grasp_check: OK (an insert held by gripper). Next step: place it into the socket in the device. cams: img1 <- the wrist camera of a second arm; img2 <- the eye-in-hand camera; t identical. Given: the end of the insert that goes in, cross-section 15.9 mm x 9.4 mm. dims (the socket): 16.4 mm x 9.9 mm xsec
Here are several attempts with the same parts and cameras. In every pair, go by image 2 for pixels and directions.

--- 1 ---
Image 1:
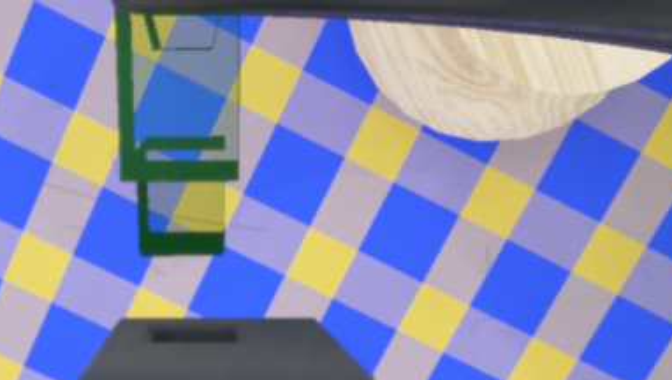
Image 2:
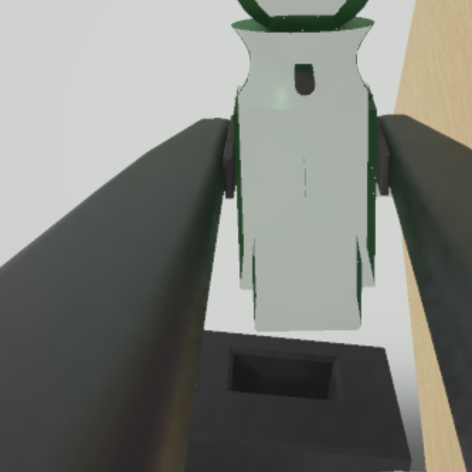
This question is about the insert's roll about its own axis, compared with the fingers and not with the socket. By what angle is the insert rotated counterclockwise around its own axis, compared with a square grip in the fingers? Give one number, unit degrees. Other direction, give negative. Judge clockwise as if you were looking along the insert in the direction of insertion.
0
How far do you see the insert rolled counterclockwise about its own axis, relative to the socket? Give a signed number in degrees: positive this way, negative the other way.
-1
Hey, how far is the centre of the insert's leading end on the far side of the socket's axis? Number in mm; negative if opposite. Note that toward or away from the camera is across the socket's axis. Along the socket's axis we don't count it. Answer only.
1.5
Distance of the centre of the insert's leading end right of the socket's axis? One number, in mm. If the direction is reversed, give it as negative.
1.9
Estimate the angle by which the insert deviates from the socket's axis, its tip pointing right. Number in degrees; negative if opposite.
9
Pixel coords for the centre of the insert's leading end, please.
(307, 314)
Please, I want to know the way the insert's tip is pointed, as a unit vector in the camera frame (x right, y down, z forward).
[0.02, 0.94, 0.35]

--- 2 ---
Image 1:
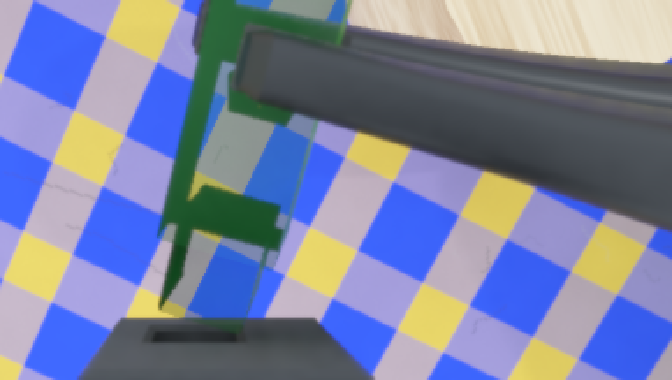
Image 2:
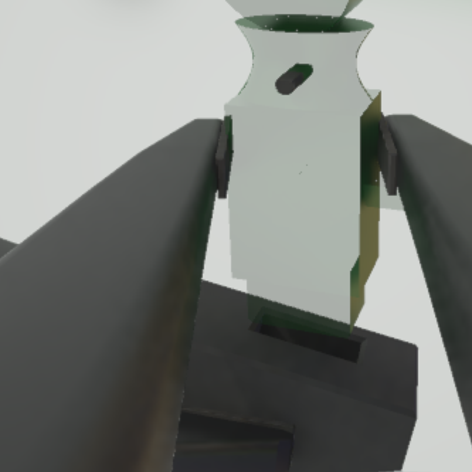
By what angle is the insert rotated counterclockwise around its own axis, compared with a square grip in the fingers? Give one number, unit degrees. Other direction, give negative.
-19
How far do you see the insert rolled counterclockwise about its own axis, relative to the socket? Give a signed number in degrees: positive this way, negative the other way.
-8
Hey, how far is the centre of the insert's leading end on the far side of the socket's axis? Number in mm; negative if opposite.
-1.6
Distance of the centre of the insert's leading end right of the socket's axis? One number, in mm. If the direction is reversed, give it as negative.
-1.1
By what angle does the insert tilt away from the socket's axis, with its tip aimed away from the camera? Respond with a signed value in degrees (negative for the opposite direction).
13
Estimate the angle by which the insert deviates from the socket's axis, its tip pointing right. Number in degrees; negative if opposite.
14
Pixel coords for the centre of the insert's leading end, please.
(307, 314)
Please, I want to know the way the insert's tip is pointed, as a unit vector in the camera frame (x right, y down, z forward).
[0.02, 0.94, 0.35]

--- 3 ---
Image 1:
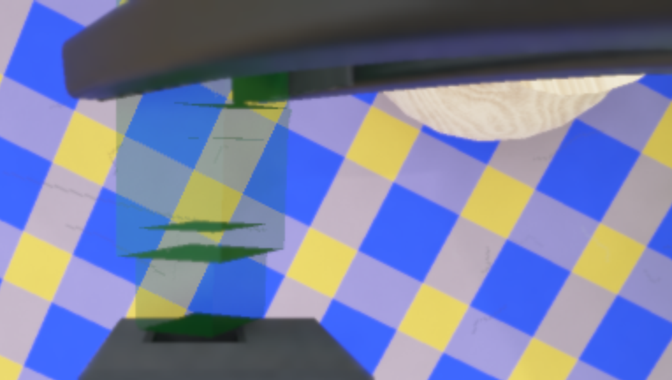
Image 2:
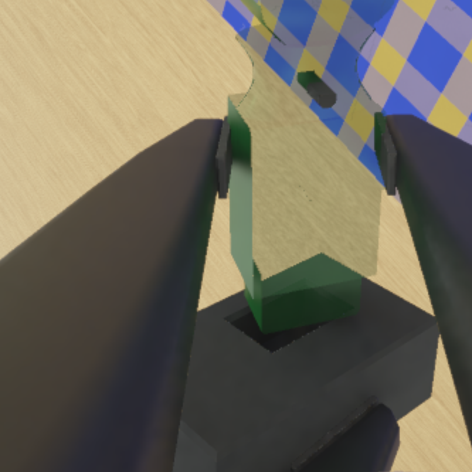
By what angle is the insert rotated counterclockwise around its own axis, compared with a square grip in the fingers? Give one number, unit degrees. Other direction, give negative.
18
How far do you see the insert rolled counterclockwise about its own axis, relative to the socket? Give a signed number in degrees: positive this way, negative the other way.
-24
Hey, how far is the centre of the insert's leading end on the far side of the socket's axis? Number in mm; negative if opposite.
0.4
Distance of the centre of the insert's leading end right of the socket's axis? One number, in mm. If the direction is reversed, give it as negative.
1.7
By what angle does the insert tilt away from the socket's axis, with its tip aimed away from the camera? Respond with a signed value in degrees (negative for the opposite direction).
3
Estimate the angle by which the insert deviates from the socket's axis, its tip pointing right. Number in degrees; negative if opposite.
1
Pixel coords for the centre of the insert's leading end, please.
(301, 307)
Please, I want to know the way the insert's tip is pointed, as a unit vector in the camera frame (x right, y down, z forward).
[-0.01, 0.89, 0.45]

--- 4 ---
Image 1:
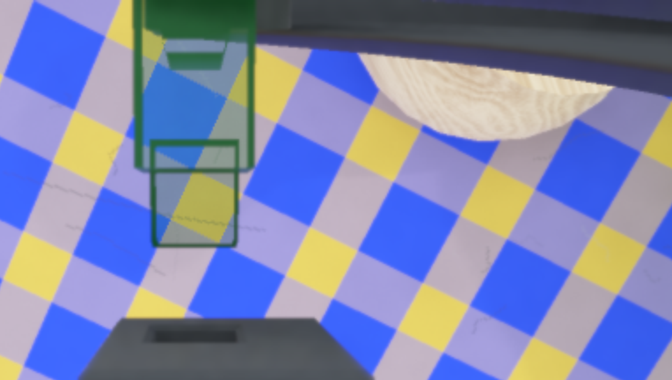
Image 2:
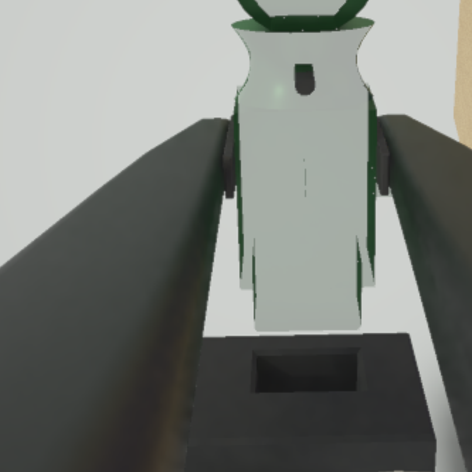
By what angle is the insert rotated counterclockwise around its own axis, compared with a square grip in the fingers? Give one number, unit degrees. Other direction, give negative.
0
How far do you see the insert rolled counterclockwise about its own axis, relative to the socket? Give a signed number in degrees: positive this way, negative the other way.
0
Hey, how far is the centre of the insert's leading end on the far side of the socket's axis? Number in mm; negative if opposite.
0.0
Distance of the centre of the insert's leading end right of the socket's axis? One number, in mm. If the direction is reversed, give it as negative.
0.0
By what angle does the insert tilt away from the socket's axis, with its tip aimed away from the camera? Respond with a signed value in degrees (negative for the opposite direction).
0
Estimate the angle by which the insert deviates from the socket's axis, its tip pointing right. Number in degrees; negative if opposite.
0
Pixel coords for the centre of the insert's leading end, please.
(307, 314)
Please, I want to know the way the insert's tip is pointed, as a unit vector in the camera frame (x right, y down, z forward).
[0.02, 0.94, 0.35]
